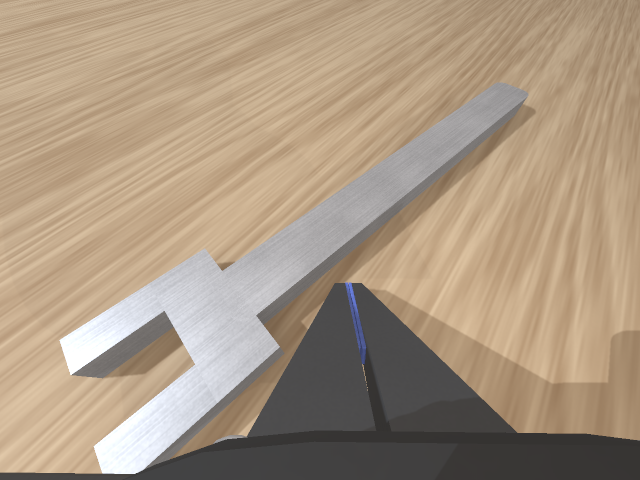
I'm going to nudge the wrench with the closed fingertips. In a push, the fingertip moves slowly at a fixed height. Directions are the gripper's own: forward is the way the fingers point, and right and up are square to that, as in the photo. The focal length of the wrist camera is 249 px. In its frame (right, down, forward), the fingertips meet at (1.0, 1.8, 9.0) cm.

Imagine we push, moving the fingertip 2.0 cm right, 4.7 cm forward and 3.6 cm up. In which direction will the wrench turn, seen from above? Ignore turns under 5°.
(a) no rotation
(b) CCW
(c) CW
a

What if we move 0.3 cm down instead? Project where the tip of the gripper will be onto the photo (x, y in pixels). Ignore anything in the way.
(347, 295)

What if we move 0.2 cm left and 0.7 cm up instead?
(342, 270)
